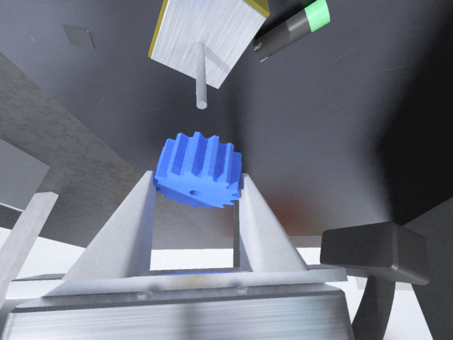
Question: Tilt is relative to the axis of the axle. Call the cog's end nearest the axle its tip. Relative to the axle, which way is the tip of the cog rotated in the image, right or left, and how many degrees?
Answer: Right, 11 degrees

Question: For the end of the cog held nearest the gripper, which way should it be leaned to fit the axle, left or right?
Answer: right

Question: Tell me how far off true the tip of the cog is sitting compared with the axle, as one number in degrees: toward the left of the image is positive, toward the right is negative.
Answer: -11°
